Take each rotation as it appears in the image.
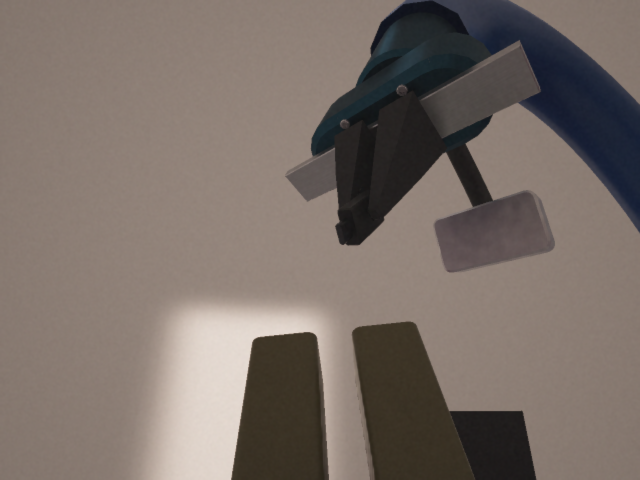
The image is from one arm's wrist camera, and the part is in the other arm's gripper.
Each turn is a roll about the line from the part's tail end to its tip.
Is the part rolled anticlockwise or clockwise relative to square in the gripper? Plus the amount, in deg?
14° clockwise
